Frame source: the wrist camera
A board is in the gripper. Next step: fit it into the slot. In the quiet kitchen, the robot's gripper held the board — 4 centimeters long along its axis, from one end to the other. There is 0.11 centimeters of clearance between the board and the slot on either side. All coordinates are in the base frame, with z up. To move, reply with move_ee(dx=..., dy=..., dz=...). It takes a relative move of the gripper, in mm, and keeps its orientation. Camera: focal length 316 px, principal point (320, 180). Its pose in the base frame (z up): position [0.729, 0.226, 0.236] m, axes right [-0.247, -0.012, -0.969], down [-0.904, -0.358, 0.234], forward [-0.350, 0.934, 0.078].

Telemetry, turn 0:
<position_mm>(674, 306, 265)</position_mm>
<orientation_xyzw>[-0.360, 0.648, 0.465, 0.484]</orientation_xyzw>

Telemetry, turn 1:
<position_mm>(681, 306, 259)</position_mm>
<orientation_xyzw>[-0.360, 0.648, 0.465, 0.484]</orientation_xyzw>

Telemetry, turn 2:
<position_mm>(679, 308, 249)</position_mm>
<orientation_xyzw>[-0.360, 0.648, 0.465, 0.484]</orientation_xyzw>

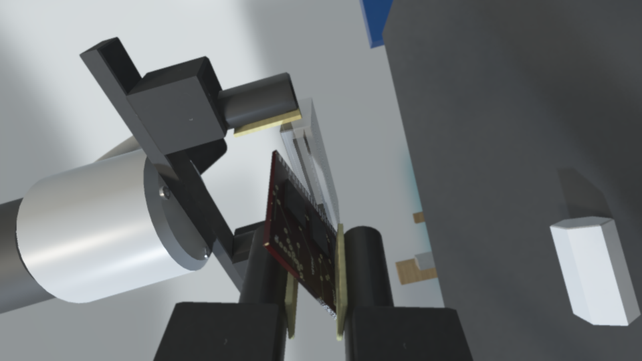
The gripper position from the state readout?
(679, 308, 249)
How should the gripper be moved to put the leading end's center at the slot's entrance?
move_ee(dx=-2, dy=12, dz=-1)
